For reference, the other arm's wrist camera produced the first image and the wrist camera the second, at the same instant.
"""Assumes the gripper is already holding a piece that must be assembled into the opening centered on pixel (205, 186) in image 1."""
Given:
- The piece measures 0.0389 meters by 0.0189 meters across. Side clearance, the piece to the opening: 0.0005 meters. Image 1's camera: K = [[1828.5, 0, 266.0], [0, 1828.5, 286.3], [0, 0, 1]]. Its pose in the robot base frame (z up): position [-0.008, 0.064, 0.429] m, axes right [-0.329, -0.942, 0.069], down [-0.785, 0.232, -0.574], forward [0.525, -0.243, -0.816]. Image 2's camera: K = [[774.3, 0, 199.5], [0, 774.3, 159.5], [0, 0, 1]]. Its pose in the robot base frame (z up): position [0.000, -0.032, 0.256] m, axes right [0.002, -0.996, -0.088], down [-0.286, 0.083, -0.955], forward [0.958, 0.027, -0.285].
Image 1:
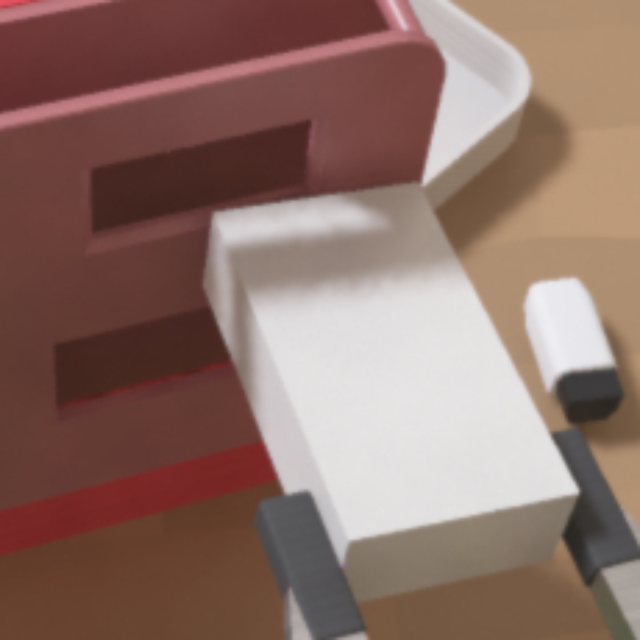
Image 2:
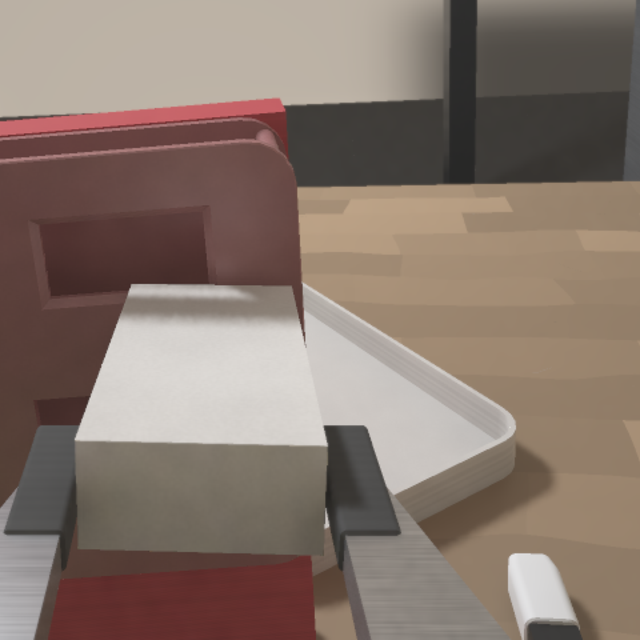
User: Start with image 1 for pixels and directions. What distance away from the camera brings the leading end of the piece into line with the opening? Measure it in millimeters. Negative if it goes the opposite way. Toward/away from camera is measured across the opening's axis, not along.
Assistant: -22
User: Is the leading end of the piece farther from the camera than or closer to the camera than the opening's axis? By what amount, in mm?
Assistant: 22 mm farther
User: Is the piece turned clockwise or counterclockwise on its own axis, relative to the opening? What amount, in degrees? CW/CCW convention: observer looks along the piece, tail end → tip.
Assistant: 5° clockwise
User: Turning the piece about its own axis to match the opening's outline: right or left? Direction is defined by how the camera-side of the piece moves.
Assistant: Left
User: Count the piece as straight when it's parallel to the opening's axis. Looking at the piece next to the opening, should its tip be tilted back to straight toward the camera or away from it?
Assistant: Its tip should be tilted back toward the camera.
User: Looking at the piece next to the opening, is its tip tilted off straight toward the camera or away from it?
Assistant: Its tip is tilted off away from the camera.
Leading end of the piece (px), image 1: [309, 233]
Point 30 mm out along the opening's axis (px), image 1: [262, 325]
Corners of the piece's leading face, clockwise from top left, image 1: [212, 212], [417, 181], [399, 253], [202, 284]
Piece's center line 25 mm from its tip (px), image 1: [356, 335]
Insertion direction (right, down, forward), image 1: [-0.33, -0.79, 0.52]
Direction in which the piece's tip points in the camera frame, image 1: [-0.31, -0.73, 0.62]
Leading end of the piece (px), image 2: [211, 321]
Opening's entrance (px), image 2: [124, 258]
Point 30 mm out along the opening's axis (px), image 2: [110, 317]
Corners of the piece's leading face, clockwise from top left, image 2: [131, 283], [291, 285], [289, 358], [133, 356]
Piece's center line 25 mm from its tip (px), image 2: [208, 367]
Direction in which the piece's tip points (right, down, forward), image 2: [0.04, -0.18, 0.98]
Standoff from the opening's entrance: 3 mm
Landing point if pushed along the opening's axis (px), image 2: [211, 315]
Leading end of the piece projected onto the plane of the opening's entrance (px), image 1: [304, 221]
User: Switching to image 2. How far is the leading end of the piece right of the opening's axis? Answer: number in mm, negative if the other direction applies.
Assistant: 23
